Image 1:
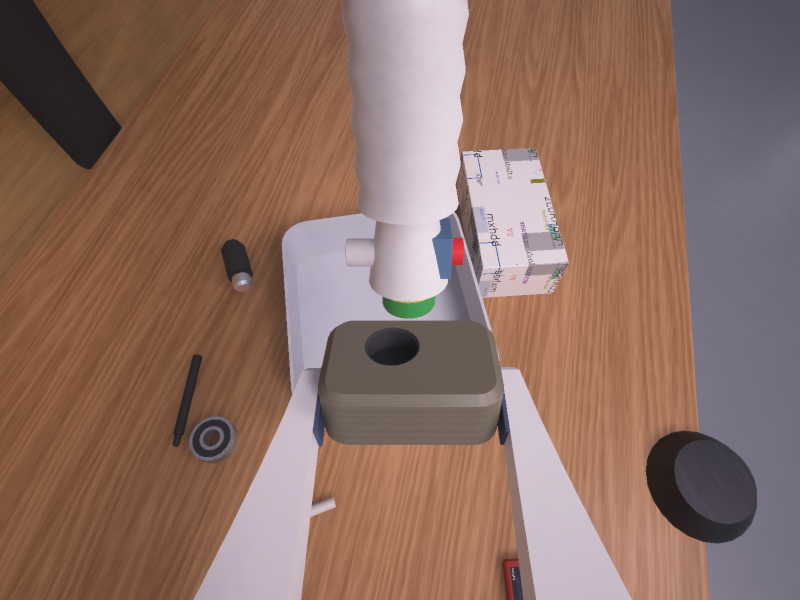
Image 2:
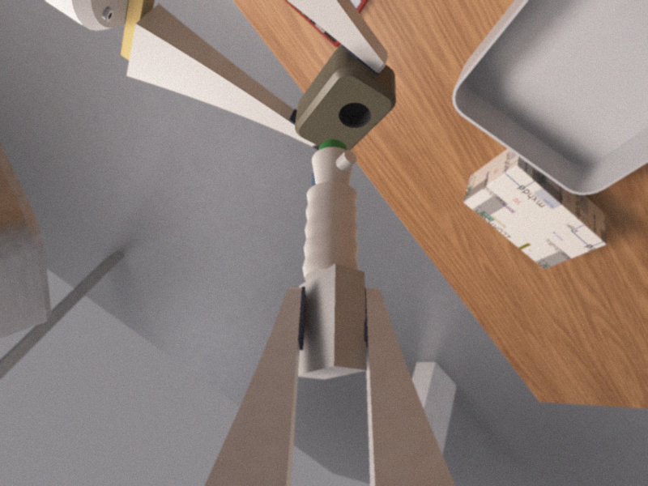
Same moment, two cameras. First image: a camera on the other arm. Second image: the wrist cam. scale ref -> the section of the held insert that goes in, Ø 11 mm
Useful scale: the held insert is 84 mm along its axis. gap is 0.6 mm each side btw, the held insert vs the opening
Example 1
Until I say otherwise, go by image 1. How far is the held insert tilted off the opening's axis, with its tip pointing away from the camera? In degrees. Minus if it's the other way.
-3

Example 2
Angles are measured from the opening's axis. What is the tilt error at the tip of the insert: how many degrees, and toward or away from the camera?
3° toward the camera

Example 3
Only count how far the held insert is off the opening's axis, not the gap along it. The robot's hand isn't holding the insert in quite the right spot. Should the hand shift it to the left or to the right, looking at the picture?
It should shift it to the left.

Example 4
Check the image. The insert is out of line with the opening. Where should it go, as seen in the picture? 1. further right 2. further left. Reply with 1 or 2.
2

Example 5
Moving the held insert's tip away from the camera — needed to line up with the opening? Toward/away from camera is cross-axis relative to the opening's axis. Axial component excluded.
Yes

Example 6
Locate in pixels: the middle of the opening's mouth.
(392, 345)

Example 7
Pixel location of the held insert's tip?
(408, 303)

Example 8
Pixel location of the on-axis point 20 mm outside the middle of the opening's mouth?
(389, 279)

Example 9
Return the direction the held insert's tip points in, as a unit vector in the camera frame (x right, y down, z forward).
[0.01, 0.81, 0.59]

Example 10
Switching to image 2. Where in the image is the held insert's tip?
(333, 148)

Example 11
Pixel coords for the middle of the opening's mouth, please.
(354, 115)

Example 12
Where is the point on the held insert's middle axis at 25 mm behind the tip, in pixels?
(332, 202)

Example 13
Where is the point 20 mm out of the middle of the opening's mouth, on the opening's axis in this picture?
(353, 152)

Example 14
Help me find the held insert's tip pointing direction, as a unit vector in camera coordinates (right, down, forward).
[0.02, -0.89, 0.45]

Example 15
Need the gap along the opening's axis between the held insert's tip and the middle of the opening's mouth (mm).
19

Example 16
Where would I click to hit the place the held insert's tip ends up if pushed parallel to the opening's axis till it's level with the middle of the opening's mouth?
(335, 114)

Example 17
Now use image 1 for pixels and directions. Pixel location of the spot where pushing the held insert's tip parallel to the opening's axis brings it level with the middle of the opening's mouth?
(409, 365)
